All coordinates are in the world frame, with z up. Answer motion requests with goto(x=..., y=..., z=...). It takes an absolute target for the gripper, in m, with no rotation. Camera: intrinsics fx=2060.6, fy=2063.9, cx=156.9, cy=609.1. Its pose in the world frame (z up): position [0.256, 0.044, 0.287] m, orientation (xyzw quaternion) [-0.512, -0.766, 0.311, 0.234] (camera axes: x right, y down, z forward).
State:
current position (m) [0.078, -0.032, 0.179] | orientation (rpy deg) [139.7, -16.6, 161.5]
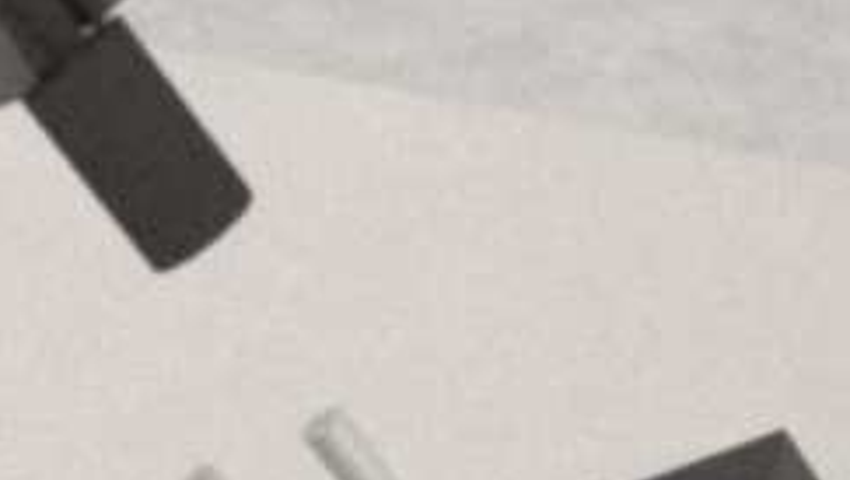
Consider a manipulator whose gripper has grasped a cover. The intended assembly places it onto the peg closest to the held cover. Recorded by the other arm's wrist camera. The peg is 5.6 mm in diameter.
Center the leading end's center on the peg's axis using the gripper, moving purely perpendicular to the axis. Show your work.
Now at [0.078, -0.032, 0.179]
Move by [-0.003, -0.004, -0.004]
x: 0.078 - 0.003 = 0.075
y: -0.032 - 0.004 = -0.036
z: 0.179 - 0.004 = 0.175
Answer: goto(x=0.075, y=-0.036, z=0.175)
